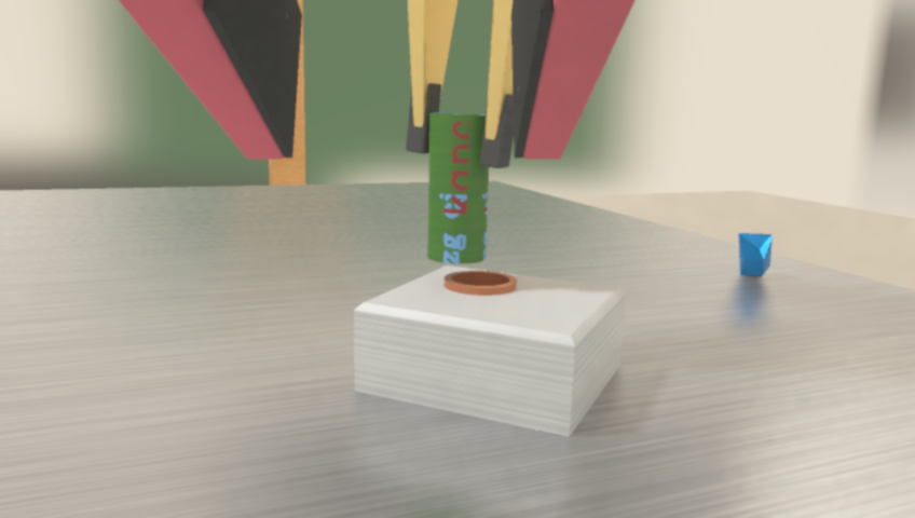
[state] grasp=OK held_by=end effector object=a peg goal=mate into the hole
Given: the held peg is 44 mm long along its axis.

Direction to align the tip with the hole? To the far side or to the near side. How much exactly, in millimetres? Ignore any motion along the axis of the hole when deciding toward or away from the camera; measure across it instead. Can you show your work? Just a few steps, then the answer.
Tip at (456, 257), hole at (480, 278)
Gap along the axis ≈ 6.6 mm
Pushed straight in, it lands at (455, 278)
Its miss has a component of 0.2 px to the near side
Scale that way ≈ 0.76 px/mm
Offset = 0.2 / 0.76 = 0.3 mm
So: Far side, 0.3 mm

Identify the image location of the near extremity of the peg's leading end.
(455, 263)

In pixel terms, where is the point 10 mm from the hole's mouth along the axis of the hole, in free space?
(481, 247)

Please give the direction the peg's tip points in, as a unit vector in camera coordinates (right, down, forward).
[-0.03, 0.98, 0.21]

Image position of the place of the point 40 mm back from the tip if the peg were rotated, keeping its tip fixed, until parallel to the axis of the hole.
(460, 127)

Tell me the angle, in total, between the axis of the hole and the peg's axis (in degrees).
0°
